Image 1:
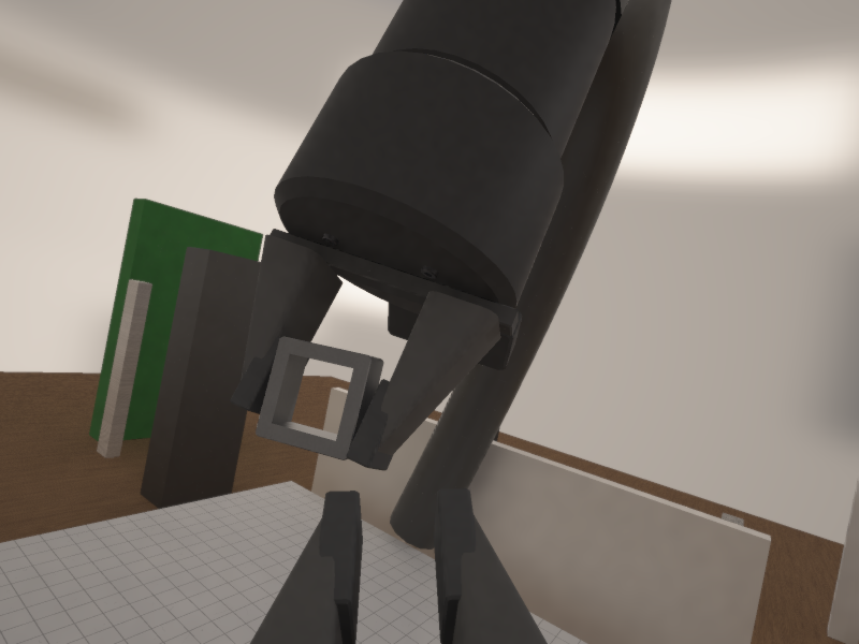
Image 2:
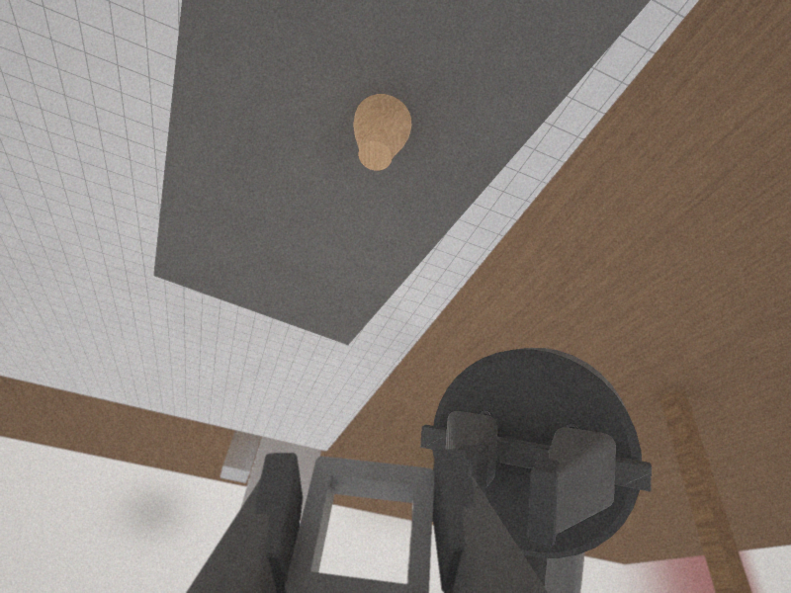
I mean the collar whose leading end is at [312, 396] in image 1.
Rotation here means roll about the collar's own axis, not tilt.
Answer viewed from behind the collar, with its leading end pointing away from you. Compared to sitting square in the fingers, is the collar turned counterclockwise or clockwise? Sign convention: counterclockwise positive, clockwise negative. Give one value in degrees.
-9
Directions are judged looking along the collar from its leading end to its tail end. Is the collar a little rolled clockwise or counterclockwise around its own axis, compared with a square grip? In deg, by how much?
9 degrees counterclockwise
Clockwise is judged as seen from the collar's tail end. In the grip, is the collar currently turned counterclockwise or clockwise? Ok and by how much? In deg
9 degrees clockwise
